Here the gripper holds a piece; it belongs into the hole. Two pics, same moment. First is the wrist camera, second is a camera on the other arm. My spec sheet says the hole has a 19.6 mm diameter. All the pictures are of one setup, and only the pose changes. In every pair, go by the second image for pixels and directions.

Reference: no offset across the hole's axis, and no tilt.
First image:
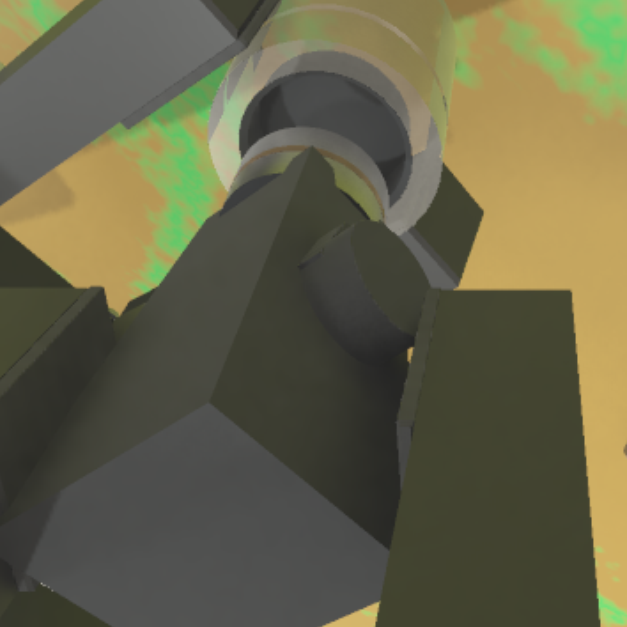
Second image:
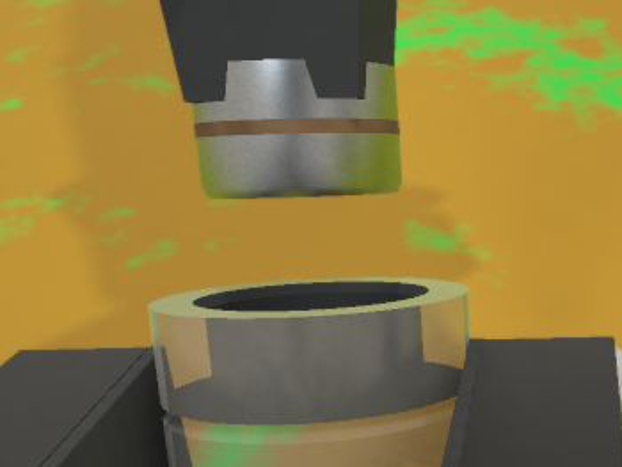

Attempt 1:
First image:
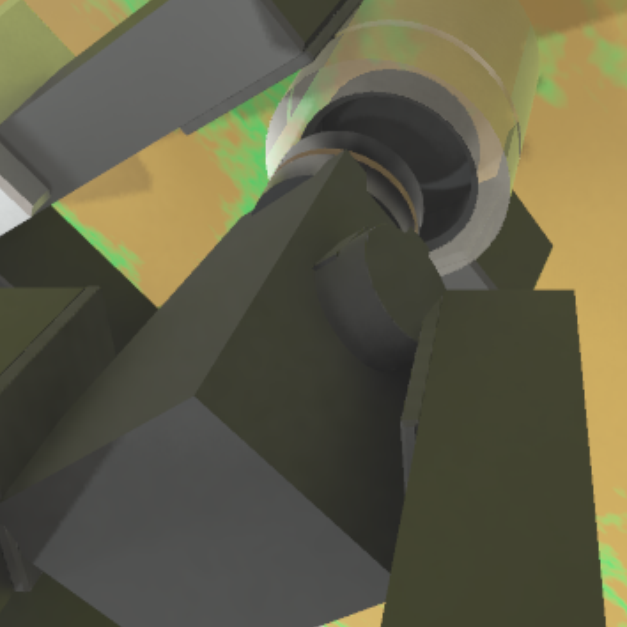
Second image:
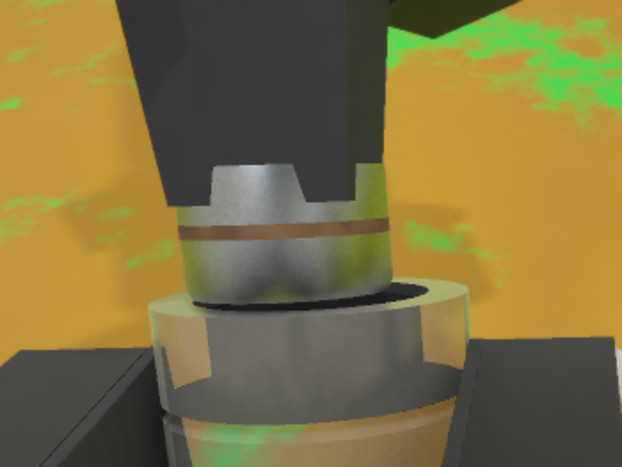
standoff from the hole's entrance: 0.8 mm

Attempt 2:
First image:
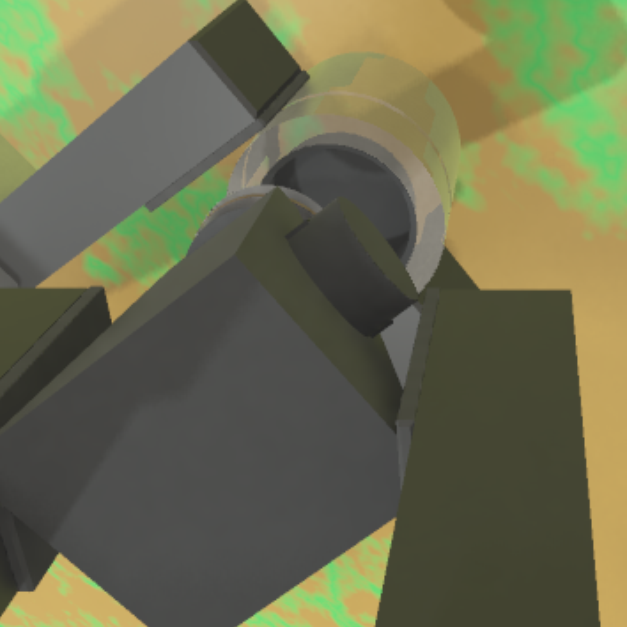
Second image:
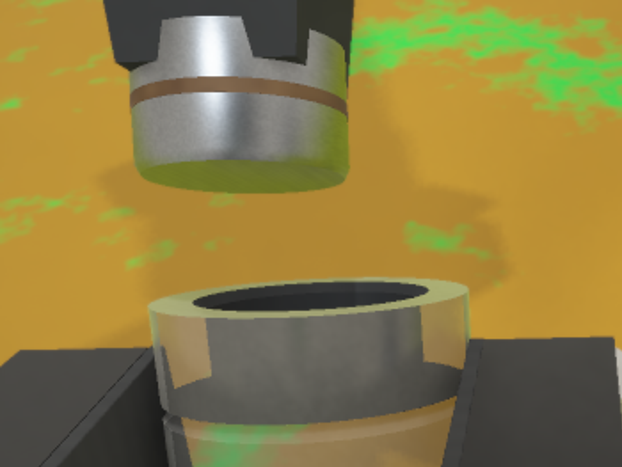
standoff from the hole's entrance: 10.8 mm

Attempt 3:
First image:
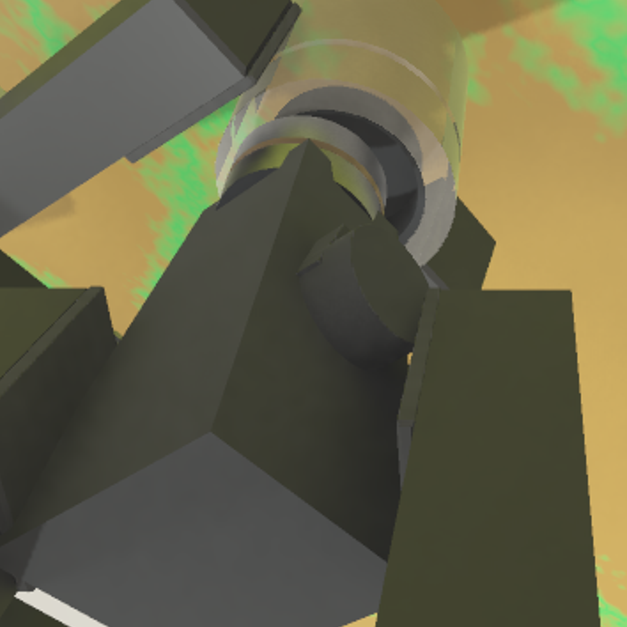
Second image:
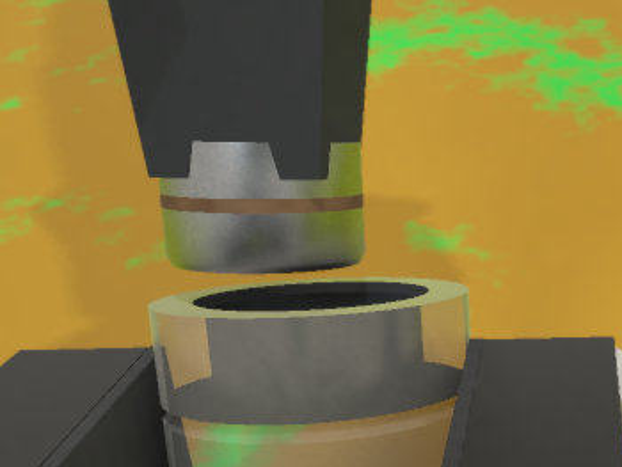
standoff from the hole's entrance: 3.2 mm

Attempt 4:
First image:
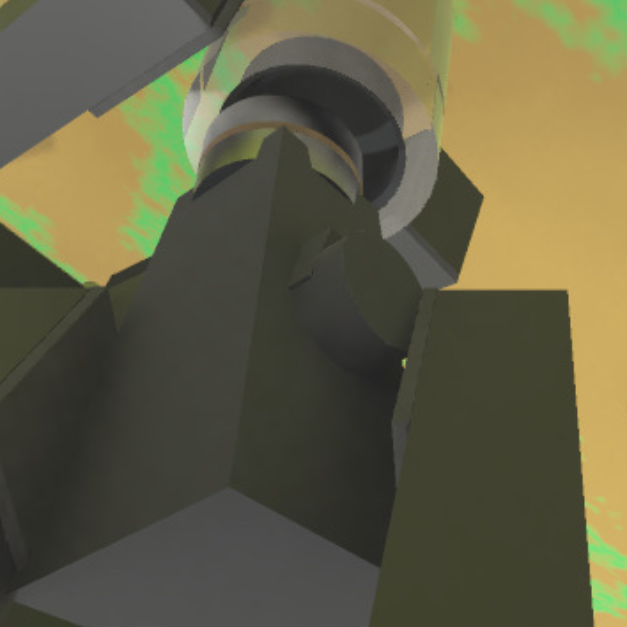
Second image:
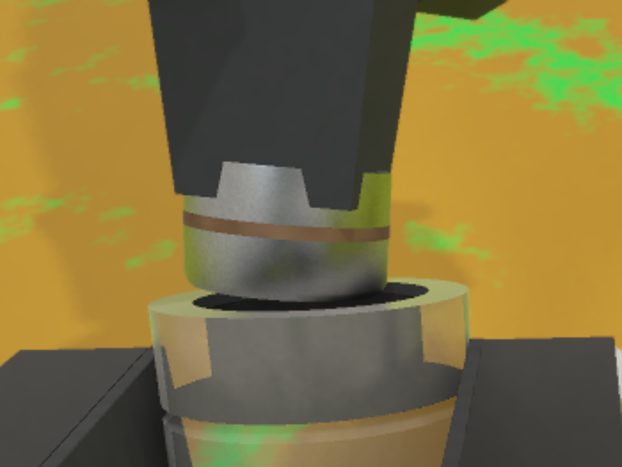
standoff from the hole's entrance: 1.2 mm
